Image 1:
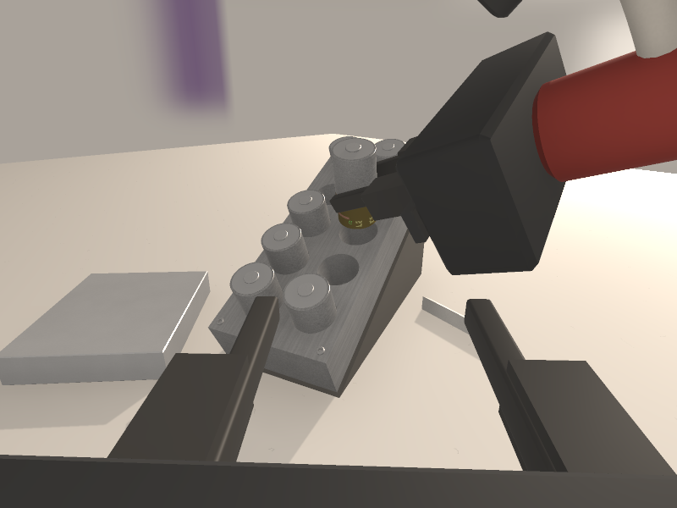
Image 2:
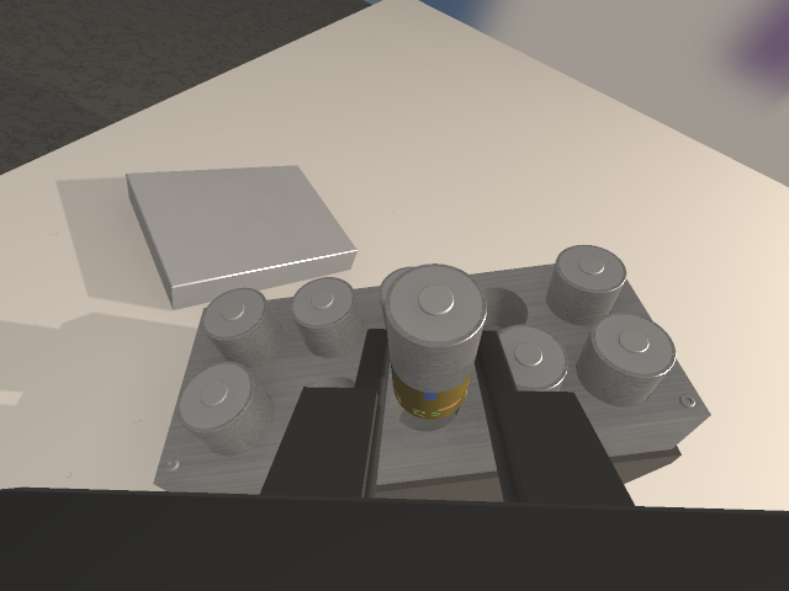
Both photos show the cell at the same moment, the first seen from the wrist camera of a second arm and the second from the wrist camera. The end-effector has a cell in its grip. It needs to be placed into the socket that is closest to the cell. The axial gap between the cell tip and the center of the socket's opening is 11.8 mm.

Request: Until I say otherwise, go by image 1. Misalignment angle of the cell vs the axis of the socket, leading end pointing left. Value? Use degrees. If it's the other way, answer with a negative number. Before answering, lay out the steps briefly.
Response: Leading end at (358, 216)
50 mm back along its center line: (353, 148)
If it were straight, that would be at (345, 150)
The difference has a component of 7.6 px right
At about 1.75 px/mm, that's 7.6 / 1.75 = 4.3 mm
Its rear end leans asin(4.3 / 50) = 5° that way, so its leading end points left
=> 5
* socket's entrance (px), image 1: (358, 231)
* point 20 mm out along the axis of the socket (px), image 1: (353, 208)
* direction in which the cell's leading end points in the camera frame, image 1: [0.09, 0.72, 0.69]
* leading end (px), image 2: (429, 383)
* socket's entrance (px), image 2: (425, 396)
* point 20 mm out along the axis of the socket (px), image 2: (423, 370)
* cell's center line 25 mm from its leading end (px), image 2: (432, 349)
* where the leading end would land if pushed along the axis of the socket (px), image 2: (430, 398)
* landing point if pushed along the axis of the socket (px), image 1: (360, 229)

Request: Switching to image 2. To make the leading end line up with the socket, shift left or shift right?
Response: left

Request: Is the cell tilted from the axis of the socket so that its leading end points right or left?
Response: left

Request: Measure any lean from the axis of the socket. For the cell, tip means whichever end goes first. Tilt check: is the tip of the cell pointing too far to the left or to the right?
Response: left
